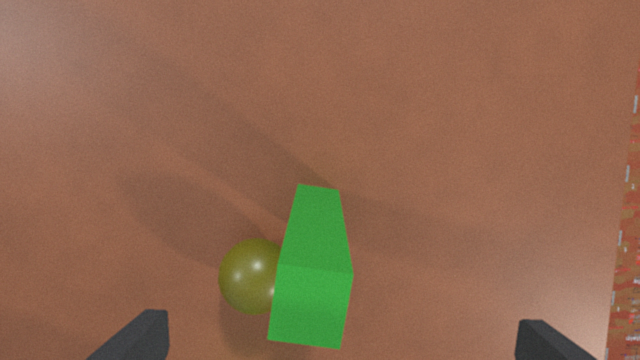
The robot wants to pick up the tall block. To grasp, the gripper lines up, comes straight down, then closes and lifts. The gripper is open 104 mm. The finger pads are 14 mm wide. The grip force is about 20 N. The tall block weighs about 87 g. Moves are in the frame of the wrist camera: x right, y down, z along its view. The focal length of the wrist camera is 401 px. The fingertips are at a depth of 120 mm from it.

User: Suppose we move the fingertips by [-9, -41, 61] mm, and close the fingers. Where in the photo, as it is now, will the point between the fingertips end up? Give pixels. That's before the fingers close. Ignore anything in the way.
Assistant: [314, 189]

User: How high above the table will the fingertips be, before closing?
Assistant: 77 mm

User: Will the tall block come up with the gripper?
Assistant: No.
